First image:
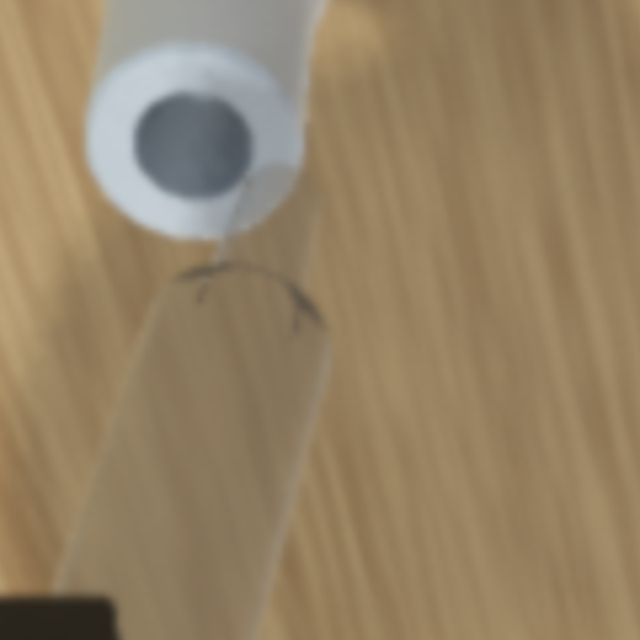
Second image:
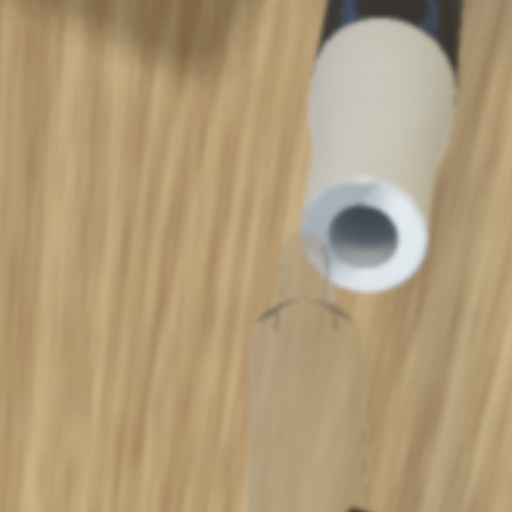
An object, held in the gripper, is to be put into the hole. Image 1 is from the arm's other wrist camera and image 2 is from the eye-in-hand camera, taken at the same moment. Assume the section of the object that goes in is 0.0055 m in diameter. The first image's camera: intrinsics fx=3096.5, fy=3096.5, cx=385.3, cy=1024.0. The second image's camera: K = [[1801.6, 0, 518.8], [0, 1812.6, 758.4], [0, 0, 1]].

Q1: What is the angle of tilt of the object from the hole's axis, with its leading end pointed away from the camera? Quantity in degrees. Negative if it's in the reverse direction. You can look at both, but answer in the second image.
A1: -1.7
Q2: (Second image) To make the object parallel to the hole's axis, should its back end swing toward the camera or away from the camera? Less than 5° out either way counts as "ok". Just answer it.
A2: ok
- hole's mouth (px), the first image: (193, 146)
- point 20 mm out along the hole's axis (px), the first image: (167, 347)
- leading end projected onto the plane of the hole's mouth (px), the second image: (310, 218)
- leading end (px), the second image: (304, 253)
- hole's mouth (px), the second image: (363, 237)
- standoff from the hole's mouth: 6 mm
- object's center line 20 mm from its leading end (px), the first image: (218, 408)
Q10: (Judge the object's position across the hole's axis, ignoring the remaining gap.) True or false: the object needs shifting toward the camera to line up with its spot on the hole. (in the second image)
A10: False
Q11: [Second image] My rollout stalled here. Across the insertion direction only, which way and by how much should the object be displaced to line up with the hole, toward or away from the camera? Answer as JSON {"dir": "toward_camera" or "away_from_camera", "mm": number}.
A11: {"dir": "away_from_camera", "mm": 1}
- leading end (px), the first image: (282, 199)
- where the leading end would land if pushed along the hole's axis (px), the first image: (287, 140)
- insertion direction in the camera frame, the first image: [0.02, -0.72, 0.70]
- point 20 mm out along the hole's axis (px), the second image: (347, 355)
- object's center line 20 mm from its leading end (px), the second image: (307, 386)
